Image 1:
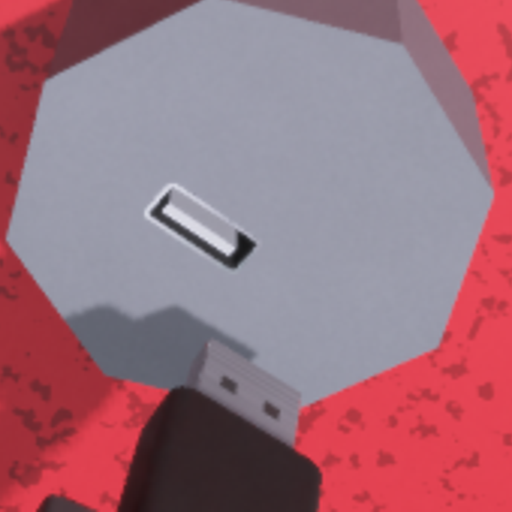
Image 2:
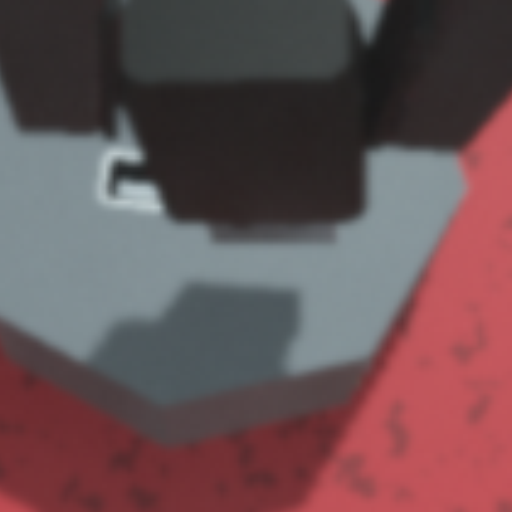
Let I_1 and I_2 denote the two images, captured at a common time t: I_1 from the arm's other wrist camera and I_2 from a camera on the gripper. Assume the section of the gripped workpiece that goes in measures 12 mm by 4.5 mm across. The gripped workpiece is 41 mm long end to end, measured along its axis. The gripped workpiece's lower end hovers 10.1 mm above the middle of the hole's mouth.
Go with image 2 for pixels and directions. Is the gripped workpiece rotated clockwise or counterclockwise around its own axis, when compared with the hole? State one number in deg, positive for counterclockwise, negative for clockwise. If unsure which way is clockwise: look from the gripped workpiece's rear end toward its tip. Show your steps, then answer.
Across its tip, its midline runs from [211, 223] to [336, 222]
Matched to the hole, that would run from [212, 216] to [336, 229]
So it's rolled about 7° counterclockwise
=> +7

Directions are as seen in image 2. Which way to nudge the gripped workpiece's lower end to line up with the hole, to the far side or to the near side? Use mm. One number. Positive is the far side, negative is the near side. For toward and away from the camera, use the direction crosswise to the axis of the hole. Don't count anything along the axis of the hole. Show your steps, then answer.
Image 2: tip at [274, 222], hole at [165, 183]
Image 1: tip at [246, 378], hole at [203, 228]
Let g be the gap along the axis, d the offset away from image 2's camera, and s the offset to the right in image 2
s ≈ 10.9 mm
In image 2 it looks -4.3 mm out along the axis: 0.36 g + 0.93 d - 0.09 s = -4.3
In image 1 it looks 15.1 mm out along the axis: 0.58 g - 0.74 d + 0.35 s = 15.1
Solving: g = 10.0 mm, d = -7.4 mm
=> +7.4

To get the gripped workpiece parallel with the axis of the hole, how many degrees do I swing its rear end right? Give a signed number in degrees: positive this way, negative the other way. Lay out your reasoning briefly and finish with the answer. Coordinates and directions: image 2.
Tip at [274, 222]
30 mm back along its center line: [248, 93]
If it were straight, that would be at [291, 96]
The difference has a component of 43.5 px left
At about 12.99 px/mm, that's 43.5 / 12.99 = 3.3 mm
Its rear end leans asin(3.3 / 30) = 6° that way, so its tip points right
=> +6
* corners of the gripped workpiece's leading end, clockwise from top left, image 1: [210, 335], [303, 392], [282, 420], [190, 364]
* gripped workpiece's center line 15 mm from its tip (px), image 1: [226, 474]
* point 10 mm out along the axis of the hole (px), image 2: [163, 147]
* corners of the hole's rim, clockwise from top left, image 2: [110, 155], [227, 169], [221, 212], [103, 198]
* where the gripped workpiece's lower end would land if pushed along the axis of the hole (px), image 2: [269, 254]
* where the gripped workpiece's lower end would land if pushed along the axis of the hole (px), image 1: [250, 317]
